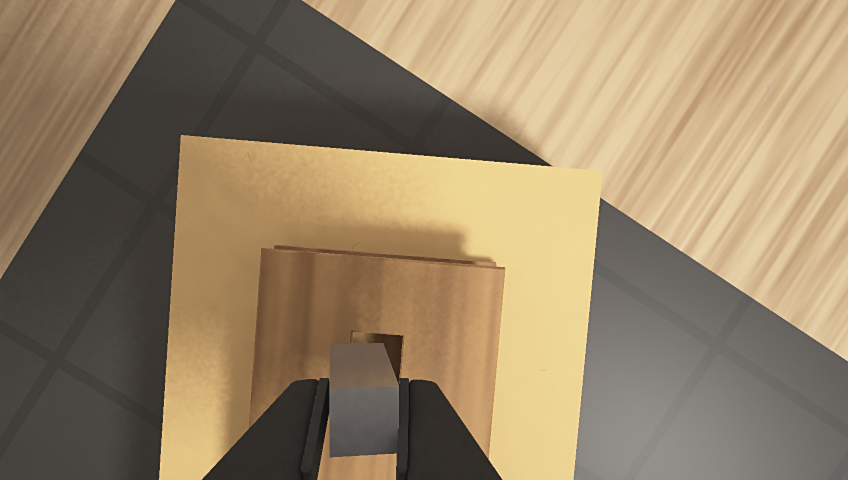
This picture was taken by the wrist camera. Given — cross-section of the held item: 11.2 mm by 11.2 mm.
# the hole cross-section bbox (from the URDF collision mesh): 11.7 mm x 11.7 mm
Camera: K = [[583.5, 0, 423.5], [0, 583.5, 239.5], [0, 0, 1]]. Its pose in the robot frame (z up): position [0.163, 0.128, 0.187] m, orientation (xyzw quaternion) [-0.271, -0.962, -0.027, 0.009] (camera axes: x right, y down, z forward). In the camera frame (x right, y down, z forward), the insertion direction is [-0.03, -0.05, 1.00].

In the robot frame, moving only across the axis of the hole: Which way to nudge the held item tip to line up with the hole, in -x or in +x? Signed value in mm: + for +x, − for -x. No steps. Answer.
-2.9

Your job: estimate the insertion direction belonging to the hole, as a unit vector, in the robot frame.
[0.00, 0.00, -1.00]

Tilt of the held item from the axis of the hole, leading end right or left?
left

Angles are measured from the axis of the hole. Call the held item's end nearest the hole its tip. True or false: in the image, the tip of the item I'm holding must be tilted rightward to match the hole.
True

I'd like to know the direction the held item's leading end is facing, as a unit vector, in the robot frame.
[0.10, -0.07, -0.99]

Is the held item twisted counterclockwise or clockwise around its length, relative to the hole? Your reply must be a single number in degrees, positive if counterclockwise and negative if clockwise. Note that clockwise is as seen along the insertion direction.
4

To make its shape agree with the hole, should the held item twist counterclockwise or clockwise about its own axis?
clockwise

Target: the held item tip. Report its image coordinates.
(356,369)

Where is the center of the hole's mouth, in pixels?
(375,359)

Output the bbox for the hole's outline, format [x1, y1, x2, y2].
[348, 331, 402, 385]

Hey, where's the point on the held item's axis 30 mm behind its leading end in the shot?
(364,420)

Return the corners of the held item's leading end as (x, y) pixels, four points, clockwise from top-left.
(330,344), (383,342), (383,394), (330,396)

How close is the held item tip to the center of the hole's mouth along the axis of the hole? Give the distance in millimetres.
Hard to tell when looking along the axis: roughly 5 to 19 mm. A side view would help.

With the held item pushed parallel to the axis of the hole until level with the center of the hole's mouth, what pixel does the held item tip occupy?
(360,358)

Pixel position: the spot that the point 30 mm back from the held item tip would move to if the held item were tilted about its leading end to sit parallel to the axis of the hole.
(341,419)
